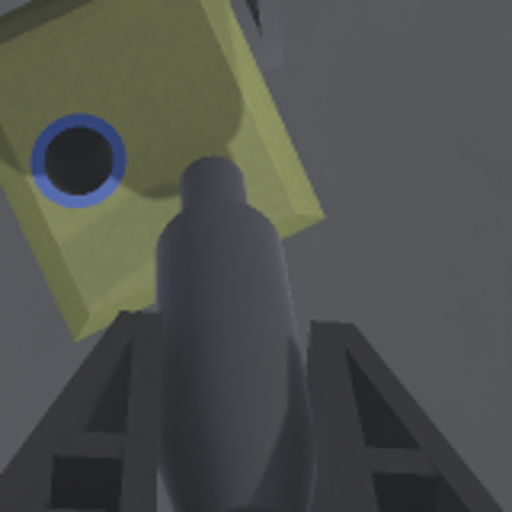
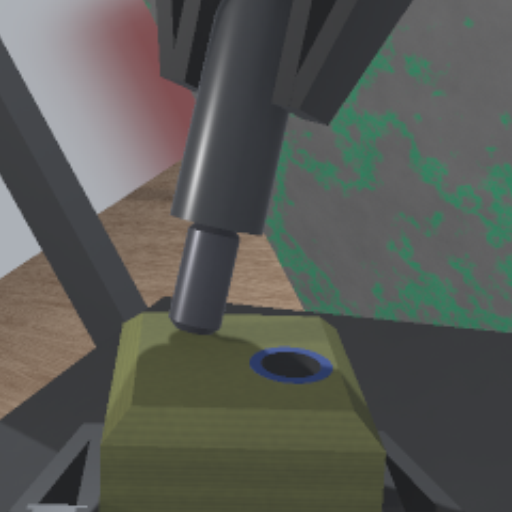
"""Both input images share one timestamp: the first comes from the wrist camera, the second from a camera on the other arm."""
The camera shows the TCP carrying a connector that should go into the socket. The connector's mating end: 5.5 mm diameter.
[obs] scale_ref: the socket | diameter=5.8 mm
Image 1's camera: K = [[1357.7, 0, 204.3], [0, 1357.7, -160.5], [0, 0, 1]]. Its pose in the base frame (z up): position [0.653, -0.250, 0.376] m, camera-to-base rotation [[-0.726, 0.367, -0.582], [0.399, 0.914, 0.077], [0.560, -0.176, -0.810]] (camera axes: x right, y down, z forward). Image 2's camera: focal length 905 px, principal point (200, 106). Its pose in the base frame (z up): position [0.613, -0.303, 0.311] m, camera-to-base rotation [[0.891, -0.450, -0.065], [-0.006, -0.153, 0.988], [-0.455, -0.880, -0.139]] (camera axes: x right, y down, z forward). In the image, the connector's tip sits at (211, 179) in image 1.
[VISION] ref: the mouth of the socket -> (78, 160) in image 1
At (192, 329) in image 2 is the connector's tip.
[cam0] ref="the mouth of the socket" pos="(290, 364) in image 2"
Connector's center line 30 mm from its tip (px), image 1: (236, 432)
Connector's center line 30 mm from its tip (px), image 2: (255, 46)
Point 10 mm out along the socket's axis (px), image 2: (296, 264)
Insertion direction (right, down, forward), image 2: [-0.03, 0.99, 0.15]
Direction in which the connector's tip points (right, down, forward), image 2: [-0.22, 0.97, -0.07]
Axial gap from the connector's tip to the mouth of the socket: 1 mm
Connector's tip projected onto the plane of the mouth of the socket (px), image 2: (192, 335)
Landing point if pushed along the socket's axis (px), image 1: (210, 177)
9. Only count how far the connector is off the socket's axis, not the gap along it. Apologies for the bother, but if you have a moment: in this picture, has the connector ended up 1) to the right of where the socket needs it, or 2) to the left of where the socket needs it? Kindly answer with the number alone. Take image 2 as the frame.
2
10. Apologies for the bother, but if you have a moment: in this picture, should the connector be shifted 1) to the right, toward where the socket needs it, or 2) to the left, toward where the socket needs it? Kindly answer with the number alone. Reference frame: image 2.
1
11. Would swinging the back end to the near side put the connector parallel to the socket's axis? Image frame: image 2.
Yes
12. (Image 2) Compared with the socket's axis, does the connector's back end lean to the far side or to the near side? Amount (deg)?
Far side, 13 deg
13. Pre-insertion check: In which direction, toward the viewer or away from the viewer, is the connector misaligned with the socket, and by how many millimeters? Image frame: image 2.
Away from the viewer, 6 mm
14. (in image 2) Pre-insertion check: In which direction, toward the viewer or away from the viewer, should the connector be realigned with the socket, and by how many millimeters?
Toward the viewer, 6 mm
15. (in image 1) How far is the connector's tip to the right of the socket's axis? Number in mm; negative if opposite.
+10
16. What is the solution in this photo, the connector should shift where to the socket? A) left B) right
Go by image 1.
A
